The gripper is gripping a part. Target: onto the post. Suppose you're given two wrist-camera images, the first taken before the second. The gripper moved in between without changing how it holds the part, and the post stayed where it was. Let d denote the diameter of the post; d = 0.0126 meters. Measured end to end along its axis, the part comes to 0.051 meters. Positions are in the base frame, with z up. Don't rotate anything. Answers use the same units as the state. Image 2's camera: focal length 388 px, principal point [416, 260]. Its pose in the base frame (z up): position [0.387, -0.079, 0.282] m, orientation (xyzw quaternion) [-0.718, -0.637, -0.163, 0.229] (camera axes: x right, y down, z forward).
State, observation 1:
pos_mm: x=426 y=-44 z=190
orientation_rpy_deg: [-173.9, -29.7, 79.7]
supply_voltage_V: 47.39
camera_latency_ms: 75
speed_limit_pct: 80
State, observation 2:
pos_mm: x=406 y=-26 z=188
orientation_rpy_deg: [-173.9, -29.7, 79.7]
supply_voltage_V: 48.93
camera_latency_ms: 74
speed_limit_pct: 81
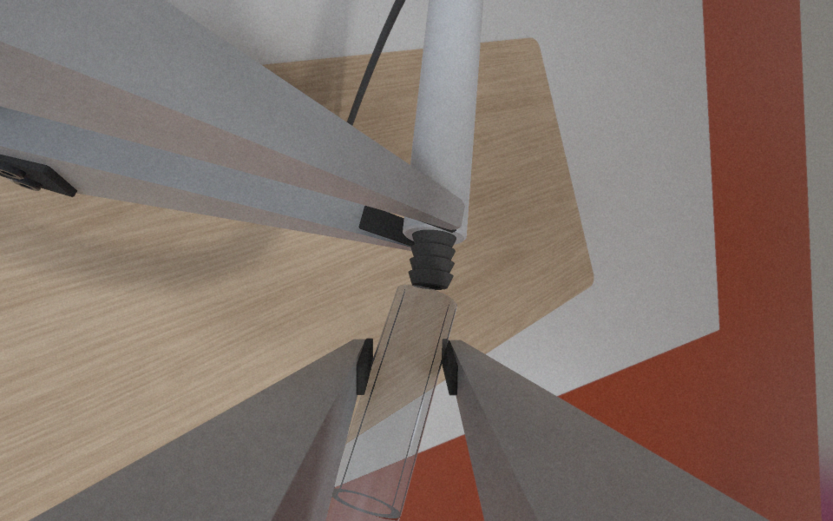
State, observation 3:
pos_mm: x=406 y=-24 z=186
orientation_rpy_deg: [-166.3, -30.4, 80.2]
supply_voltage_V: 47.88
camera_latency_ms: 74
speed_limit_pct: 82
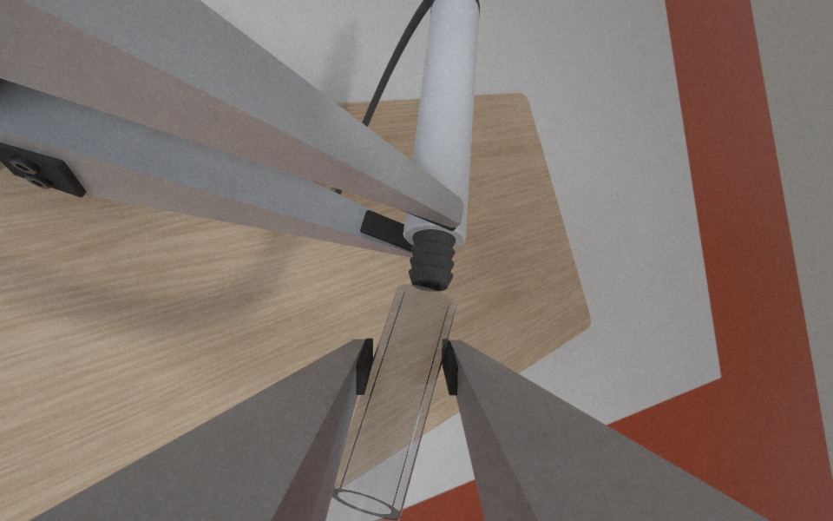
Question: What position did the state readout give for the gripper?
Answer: x=406 y=-24 z=186

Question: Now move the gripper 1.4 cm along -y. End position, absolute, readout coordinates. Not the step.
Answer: x=406 y=-38 z=186

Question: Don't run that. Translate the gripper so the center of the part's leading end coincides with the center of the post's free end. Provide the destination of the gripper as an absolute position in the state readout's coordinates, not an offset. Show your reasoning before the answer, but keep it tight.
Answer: Now at x=406 y=-24 z=186
Move by x=-3 y=1 z=1
x: 406 - 3 = 403
y: -24 + 1 = -23
z: 186 + 1 = 187
=> x=403 y=-23 z=187
